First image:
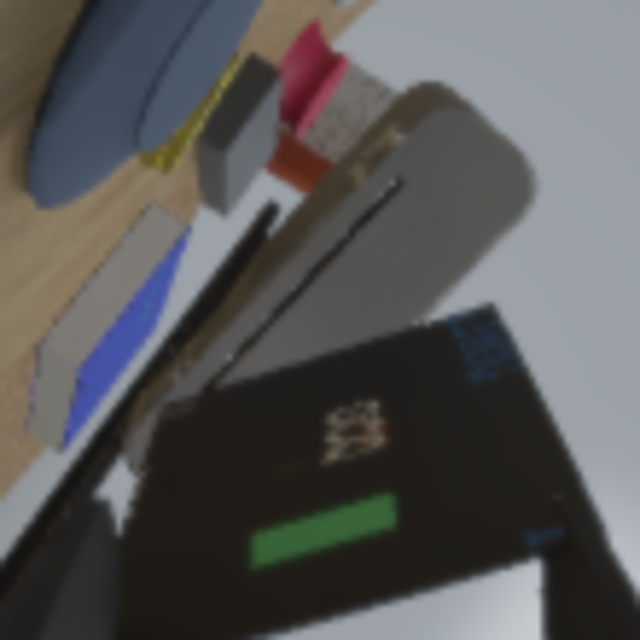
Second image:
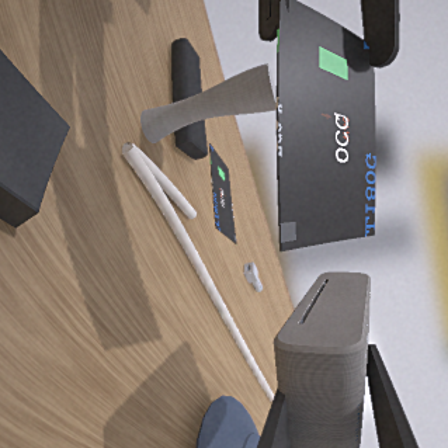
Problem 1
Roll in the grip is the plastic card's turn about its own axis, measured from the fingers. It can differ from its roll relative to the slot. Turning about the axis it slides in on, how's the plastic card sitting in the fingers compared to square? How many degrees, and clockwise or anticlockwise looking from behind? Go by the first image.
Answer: 18 degrees anticlockwise

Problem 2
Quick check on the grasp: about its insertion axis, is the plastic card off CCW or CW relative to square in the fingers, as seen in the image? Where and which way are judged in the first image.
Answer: CCW

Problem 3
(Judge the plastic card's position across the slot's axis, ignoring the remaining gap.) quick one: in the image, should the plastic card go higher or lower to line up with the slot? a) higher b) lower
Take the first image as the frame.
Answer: a

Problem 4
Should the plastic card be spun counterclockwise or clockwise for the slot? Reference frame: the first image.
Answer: Counterclockwise

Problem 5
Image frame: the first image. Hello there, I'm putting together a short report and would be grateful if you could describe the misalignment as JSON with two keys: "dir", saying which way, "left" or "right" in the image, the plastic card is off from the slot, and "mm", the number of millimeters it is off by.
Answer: {"dir": "right", "mm": 6}
